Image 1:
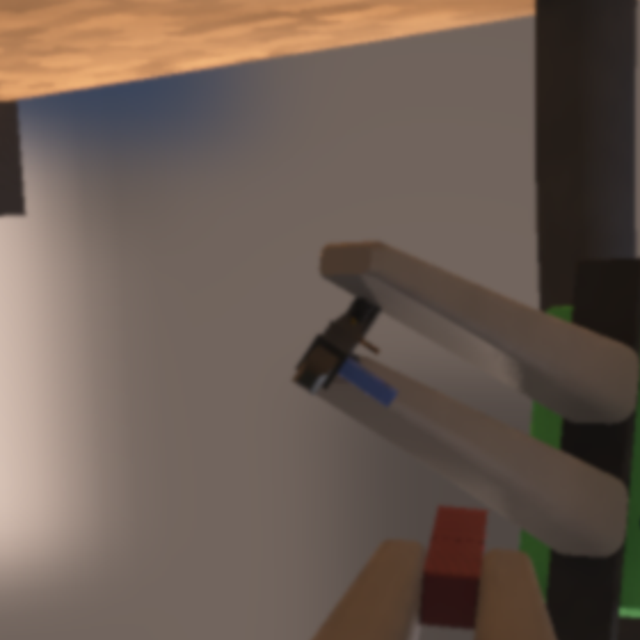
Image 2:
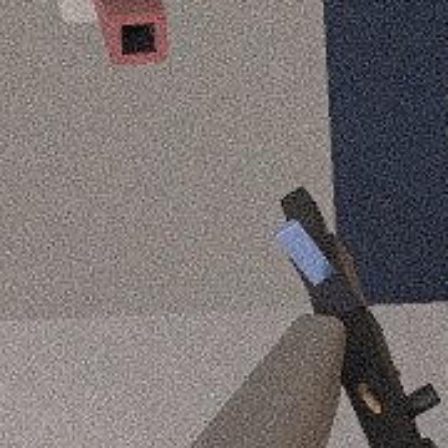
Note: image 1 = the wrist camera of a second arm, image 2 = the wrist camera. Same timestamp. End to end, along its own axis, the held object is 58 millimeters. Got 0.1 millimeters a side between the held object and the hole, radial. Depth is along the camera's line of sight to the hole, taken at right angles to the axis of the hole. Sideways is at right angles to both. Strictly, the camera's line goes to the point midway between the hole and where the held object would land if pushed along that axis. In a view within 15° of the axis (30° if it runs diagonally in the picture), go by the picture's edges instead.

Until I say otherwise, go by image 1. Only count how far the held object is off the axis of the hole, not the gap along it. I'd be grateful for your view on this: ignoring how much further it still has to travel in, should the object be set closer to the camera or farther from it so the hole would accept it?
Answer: farther
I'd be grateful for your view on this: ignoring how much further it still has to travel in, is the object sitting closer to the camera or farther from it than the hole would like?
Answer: closer
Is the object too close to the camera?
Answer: Yes.
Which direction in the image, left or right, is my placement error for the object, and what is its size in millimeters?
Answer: Left, 27.3 mm
